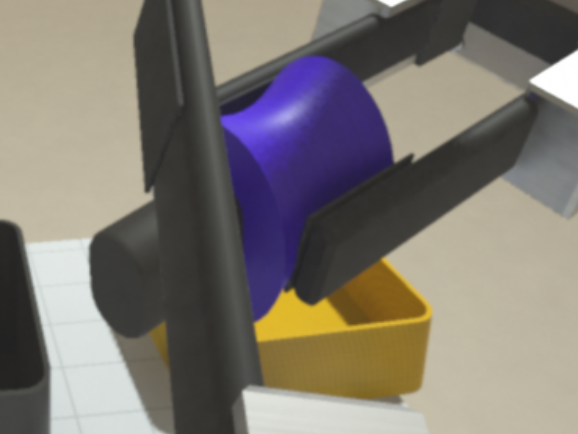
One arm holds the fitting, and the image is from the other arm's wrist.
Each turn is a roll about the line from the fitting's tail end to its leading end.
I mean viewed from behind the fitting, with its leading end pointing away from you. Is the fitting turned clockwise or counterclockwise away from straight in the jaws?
Clockwise
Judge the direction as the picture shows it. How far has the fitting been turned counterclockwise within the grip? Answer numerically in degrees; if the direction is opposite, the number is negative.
15.3
